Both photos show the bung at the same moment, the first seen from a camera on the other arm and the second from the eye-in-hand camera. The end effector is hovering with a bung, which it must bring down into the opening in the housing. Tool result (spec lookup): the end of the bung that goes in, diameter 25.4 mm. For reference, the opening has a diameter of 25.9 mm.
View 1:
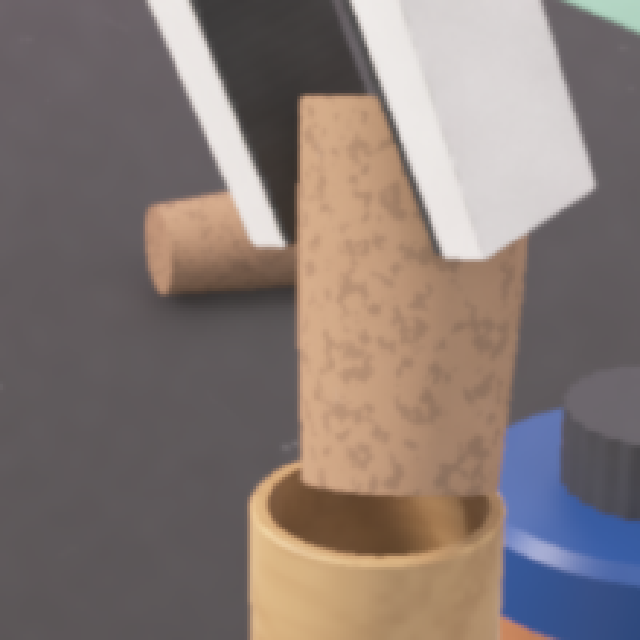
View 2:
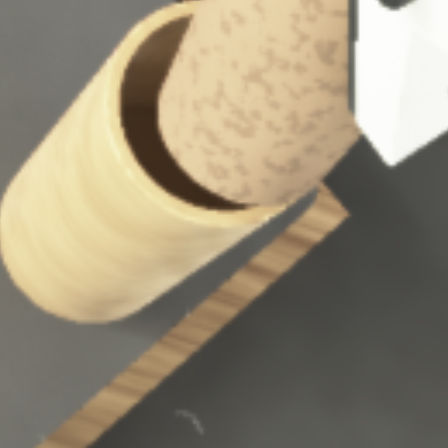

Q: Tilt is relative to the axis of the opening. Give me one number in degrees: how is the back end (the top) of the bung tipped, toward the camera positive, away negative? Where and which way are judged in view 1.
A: -20°
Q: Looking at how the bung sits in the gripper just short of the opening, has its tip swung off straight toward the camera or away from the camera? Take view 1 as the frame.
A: Its tip has swung 20° toward the camera.
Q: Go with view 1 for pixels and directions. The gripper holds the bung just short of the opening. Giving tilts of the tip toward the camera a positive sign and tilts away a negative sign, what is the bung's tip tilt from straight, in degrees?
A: +20°
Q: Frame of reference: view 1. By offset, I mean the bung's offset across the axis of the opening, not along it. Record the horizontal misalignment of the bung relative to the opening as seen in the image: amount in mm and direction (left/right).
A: 2.4 mm right
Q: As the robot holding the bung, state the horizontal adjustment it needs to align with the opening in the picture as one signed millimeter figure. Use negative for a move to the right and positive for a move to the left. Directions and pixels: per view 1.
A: +2.4 mm
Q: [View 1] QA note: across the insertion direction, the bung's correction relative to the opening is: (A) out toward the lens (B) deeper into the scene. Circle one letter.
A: B
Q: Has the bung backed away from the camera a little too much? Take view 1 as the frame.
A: No
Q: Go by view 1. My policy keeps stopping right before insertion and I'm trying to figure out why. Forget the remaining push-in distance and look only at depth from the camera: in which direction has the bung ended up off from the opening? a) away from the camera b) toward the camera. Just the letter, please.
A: b
